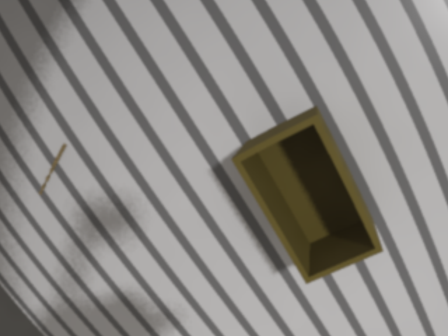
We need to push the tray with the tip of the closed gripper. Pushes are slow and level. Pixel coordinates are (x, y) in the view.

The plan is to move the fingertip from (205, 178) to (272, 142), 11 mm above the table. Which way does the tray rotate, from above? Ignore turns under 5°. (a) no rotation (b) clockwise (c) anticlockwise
b

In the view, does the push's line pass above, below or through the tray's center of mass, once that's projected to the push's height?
Above it
